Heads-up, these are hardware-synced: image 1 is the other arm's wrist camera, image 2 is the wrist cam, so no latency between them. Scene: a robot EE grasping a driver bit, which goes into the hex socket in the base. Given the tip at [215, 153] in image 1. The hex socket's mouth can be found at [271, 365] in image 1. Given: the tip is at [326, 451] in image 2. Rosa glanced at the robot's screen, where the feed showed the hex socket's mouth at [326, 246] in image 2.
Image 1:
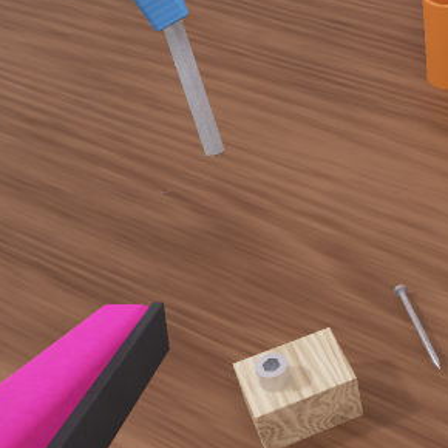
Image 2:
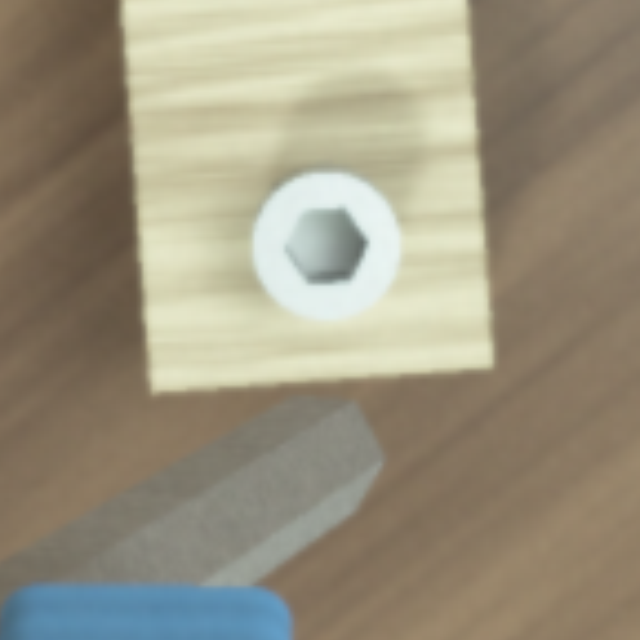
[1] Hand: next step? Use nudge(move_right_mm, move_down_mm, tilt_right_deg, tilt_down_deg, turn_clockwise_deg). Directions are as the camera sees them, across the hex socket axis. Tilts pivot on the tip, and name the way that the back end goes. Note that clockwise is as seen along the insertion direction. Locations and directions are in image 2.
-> nudge(2.2, 1.1, 20, -2, -5)
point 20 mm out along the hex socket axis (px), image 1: [260, 326]
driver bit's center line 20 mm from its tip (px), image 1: [191, 82]
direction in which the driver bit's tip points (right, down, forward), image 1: [0.21, 0.87, 0.44]
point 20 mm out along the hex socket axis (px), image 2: [333, 280]
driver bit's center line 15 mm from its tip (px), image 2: [209, 526]
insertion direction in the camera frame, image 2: [0.01, -0.02, 1.00]
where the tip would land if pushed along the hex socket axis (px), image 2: [297, 231]
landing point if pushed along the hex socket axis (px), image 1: [272, 359]
